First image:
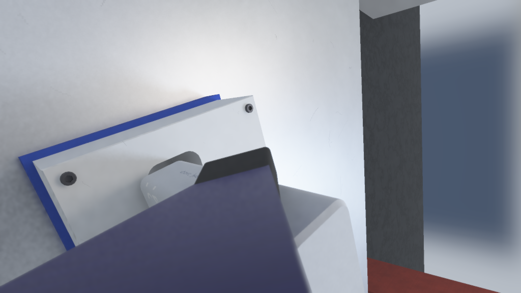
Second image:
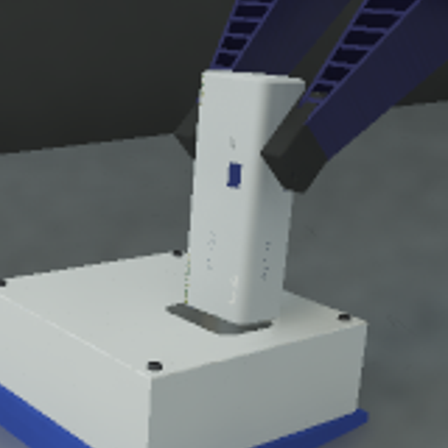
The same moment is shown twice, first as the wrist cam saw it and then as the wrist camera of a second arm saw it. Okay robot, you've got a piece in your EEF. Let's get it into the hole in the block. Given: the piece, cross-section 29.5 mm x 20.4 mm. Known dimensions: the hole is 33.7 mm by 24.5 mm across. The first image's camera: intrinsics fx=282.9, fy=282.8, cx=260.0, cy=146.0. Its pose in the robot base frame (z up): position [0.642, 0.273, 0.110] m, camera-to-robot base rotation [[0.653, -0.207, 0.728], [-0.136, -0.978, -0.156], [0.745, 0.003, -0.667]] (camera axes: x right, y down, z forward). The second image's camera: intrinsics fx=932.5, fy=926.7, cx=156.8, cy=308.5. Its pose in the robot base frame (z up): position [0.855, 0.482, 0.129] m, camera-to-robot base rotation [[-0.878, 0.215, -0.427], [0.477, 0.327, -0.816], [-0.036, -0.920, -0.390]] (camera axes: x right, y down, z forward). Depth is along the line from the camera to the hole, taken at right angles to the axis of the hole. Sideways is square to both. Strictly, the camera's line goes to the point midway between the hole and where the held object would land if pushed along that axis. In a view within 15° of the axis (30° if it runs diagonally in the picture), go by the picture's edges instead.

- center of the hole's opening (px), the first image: (184, 194)
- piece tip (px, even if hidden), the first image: (174, 199)
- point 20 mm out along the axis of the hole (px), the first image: (209, 203)
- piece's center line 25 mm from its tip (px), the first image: (204, 215)
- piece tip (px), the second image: (230, 311)
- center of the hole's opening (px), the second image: (218, 316)
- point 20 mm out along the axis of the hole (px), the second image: (222, 258)
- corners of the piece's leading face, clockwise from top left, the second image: (183, 305), (221, 297), (279, 318), (240, 327)
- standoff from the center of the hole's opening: 1 mm
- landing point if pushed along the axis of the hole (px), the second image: (230, 313)
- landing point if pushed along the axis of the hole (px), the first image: (173, 199)

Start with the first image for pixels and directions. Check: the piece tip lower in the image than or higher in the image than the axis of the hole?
lower

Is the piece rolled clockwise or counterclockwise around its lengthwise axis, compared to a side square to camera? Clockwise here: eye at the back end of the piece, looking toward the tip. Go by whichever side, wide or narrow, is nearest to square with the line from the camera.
clockwise

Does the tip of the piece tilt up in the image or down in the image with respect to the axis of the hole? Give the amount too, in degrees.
2° up

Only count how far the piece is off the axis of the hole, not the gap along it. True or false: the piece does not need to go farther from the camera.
False

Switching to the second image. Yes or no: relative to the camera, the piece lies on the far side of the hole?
Yes

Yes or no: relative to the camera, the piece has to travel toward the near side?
Yes

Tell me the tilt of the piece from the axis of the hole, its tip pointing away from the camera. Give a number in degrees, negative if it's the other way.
-2

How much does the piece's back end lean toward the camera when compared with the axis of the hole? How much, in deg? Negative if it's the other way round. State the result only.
-2
